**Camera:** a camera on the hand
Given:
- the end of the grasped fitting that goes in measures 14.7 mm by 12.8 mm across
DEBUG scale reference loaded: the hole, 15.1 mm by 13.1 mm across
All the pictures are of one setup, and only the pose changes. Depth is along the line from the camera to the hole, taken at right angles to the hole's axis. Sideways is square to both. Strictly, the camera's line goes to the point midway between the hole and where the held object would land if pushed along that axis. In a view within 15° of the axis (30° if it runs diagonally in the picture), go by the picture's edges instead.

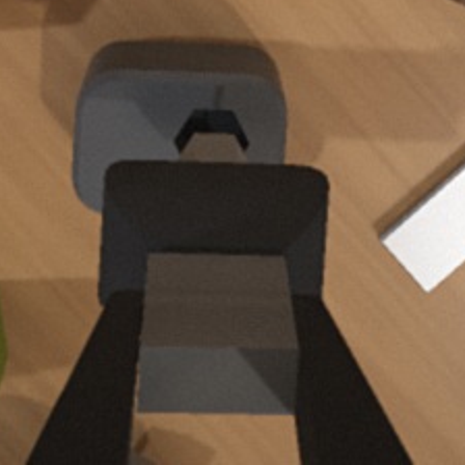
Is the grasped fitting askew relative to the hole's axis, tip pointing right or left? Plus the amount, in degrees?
0.0°
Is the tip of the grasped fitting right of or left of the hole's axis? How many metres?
0.0000 m
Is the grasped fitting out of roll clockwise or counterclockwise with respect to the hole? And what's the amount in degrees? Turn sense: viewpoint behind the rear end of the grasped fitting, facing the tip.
0.0°

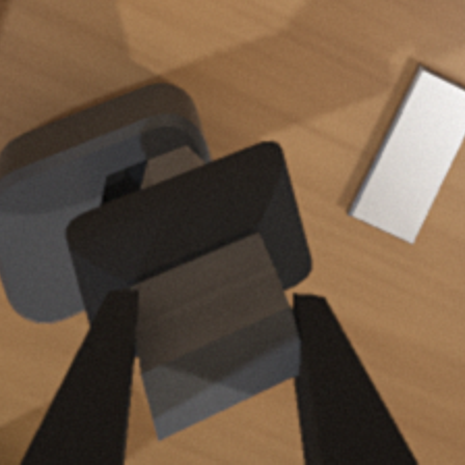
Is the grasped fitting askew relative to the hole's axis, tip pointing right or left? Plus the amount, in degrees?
Left, 3.2°
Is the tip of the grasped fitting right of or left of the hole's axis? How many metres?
Right, 0.0073 m
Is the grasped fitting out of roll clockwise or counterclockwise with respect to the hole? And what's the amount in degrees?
Clockwise, 2.6°

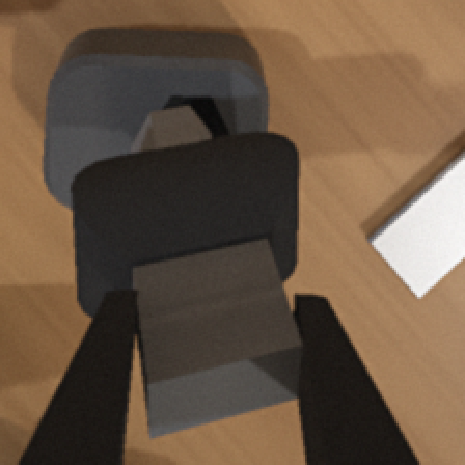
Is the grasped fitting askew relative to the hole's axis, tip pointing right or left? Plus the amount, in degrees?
Left, 11.8°
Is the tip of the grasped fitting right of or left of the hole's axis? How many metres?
Left, 0.0035 m
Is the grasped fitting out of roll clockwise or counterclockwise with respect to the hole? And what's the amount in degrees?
Counterclockwise, 5.4°

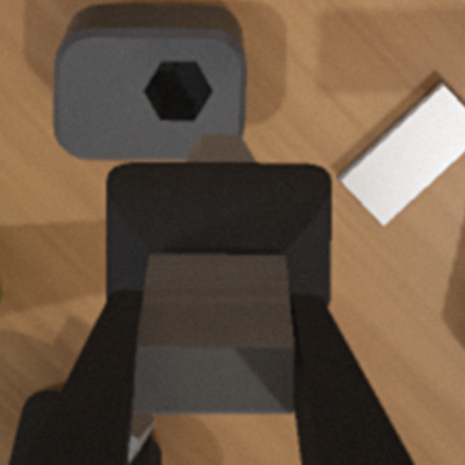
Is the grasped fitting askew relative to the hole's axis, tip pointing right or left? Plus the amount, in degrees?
Right, 2.6°
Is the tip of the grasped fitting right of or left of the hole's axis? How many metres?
Right, 0.0086 m
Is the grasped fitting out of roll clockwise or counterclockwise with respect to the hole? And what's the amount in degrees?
Counterclockwise, 1.4°

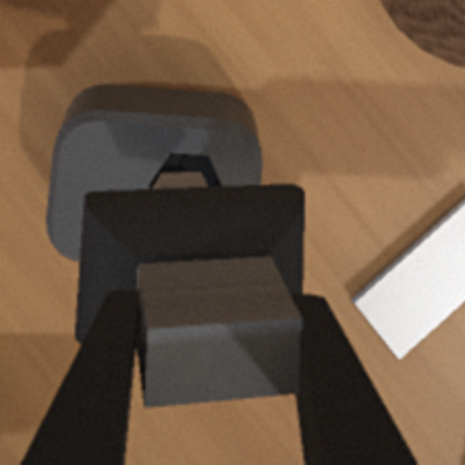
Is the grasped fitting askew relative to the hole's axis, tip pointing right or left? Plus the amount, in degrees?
Left, 8.3°
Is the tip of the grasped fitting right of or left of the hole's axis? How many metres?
Left, 0.0014 m
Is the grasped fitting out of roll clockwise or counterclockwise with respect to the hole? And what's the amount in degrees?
Counterclockwise, 2.2°

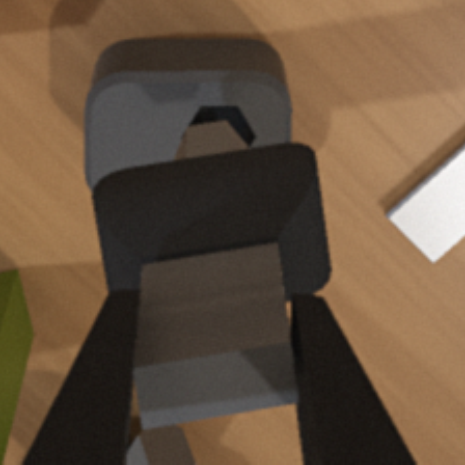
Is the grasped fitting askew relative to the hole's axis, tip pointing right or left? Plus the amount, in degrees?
0.0°
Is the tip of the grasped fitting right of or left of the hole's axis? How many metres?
Left, 0.0015 m
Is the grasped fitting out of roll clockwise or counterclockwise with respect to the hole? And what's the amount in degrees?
Counterclockwise, 9.1°

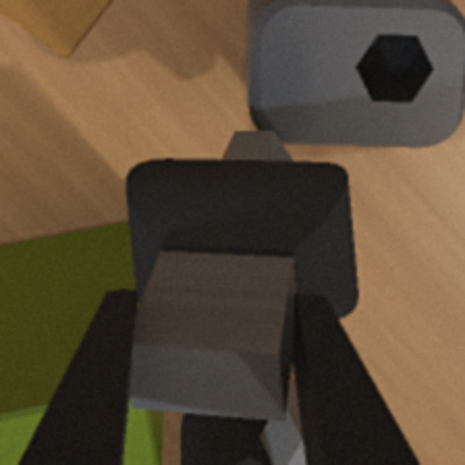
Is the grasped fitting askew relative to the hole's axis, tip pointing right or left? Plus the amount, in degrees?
Right, 13.5°
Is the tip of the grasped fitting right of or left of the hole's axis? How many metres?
Left, 0.0296 m
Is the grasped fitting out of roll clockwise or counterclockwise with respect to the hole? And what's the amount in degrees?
Counterclockwise, 9.1°

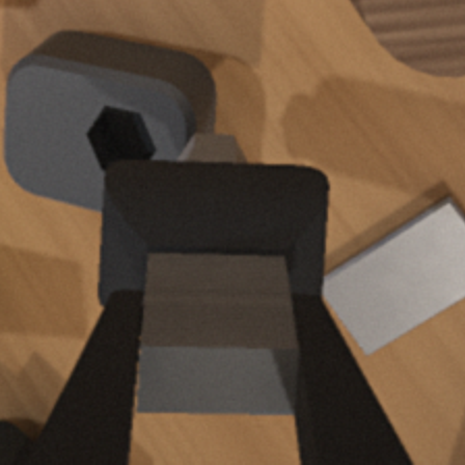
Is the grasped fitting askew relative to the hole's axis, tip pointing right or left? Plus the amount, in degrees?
Left, 16.3°
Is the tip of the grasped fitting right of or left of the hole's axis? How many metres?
Right, 0.0166 m
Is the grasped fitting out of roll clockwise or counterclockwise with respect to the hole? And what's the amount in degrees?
0.0°
